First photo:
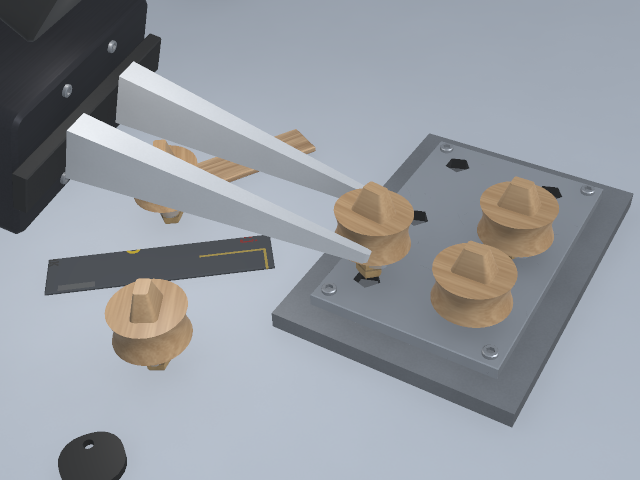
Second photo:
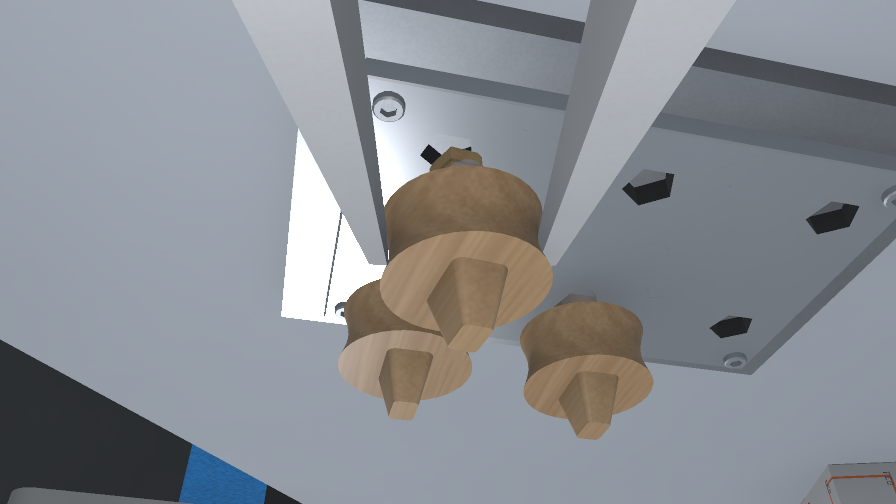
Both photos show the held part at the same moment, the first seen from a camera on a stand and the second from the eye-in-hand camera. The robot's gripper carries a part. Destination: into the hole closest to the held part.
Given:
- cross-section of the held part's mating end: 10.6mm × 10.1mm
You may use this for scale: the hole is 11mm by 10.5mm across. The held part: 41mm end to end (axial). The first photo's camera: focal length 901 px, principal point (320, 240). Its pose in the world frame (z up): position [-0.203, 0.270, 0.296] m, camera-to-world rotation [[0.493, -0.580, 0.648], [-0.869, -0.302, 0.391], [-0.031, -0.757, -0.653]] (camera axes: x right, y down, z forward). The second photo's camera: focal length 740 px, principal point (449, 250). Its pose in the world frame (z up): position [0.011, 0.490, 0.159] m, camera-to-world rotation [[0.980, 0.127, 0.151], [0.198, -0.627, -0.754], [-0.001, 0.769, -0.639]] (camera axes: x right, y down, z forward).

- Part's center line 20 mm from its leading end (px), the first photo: (372, 232)
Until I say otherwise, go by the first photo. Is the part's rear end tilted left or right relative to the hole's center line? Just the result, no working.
Right
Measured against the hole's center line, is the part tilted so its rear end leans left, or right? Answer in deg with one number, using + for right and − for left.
3
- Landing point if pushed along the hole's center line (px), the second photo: (457, 154)
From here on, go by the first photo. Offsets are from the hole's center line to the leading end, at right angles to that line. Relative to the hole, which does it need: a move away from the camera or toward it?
toward
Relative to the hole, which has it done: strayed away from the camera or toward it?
away
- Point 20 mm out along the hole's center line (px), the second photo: (448, 227)
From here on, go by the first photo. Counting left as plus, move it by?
0.8 mm
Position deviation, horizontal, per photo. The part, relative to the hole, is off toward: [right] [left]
Right
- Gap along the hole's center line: 2.2 mm
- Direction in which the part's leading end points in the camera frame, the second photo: [-0.05, -0.79, 0.61]
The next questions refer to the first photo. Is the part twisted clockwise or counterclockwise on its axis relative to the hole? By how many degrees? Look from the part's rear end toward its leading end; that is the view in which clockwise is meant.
9° clockwise
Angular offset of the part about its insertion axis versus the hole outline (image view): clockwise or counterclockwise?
clockwise
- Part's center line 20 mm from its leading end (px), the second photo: (463, 241)
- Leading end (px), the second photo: (457, 162)
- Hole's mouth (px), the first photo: (367, 278)
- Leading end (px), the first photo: (369, 271)
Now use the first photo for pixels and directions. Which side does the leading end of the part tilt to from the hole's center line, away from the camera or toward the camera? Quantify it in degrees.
2° toward
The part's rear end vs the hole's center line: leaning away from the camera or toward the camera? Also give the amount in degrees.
2° away
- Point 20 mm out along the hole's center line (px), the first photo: (367, 240)
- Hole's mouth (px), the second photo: (448, 153)
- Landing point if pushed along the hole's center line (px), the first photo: (369, 275)
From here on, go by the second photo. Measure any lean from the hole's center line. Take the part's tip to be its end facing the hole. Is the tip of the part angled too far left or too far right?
Too far left
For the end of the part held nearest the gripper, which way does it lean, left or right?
right
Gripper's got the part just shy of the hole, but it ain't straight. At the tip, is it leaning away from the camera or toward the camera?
Toward
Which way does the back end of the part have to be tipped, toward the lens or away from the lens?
Toward the lens
